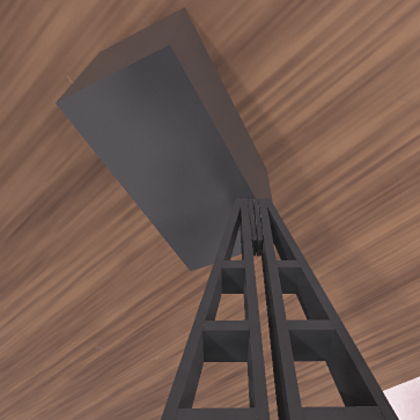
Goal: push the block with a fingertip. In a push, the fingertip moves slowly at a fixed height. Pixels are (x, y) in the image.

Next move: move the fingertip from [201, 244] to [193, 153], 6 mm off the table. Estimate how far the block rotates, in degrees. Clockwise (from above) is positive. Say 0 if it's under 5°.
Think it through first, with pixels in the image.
In the image, it goes mostly up.
The center of mass is at [187, 144]. Projected to the push's height, it's at [190, 123].
The push's line passes through the center of mass.
Pushing up, through the center of mass, slides it with almost no turn.
Answer: 0
